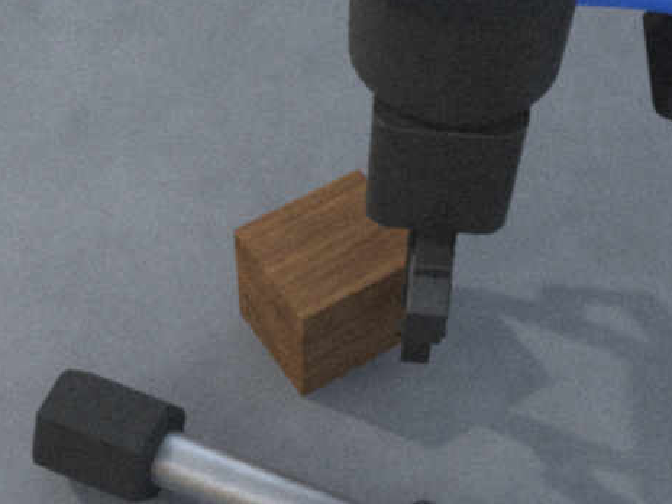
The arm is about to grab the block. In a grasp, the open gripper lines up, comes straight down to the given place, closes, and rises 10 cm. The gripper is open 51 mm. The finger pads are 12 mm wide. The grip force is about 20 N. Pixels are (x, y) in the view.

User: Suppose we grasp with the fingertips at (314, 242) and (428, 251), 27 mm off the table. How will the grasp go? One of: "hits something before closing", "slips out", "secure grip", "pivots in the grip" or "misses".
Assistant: hits something before closing
